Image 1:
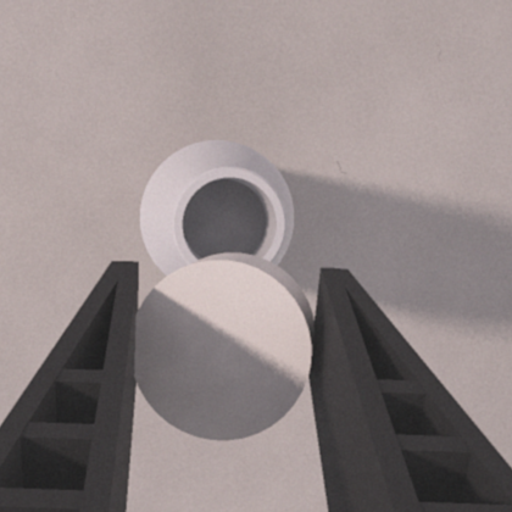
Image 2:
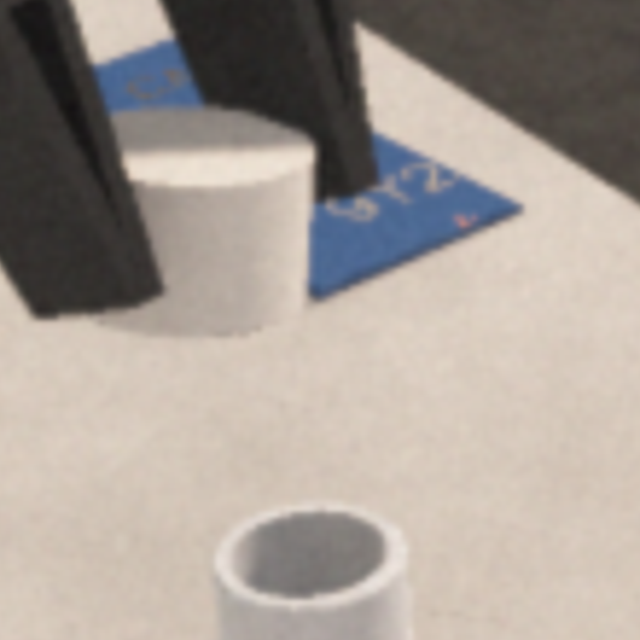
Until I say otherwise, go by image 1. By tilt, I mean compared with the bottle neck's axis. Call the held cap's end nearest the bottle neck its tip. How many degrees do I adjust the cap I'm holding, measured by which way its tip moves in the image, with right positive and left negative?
-9.8°

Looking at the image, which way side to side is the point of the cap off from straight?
Right

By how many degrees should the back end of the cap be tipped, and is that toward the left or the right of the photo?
9.8°, toward the right.

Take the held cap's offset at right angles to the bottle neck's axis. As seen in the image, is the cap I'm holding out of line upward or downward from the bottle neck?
downward
